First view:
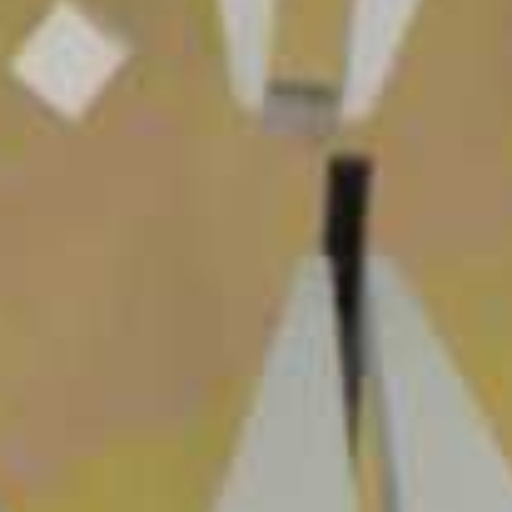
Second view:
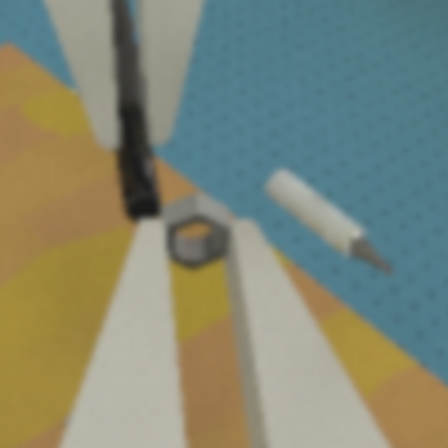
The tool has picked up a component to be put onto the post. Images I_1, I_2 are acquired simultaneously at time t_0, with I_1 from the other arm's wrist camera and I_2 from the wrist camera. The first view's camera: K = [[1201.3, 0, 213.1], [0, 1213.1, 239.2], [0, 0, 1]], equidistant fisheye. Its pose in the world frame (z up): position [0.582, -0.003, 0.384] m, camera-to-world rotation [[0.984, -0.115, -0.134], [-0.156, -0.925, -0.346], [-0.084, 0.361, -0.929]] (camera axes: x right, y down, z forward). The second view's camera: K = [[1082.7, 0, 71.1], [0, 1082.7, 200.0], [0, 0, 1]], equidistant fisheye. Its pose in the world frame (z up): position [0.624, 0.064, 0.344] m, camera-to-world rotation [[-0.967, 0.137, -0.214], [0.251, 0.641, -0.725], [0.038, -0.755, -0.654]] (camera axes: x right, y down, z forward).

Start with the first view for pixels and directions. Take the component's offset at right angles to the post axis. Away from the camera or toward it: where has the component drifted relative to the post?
Toward it
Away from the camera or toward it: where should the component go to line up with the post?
Away from it
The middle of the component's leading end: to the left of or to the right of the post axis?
Left
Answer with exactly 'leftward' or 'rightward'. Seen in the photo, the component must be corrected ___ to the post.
rightward
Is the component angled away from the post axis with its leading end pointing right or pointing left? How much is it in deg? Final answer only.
Left, 4 degrees
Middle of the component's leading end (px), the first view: (298, 130)
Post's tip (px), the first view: (350, 158)
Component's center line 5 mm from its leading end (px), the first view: (303, 92)
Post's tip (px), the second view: (143, 210)
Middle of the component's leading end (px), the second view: (192, 219)
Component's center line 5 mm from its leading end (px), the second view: (195, 242)
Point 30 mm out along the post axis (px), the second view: (170, 367)
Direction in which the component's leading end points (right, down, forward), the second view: [0.00, -0.64, 0.77]
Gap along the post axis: 3.5 mm
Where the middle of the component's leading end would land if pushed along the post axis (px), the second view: (189, 203)
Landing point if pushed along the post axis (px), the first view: (296, 157)
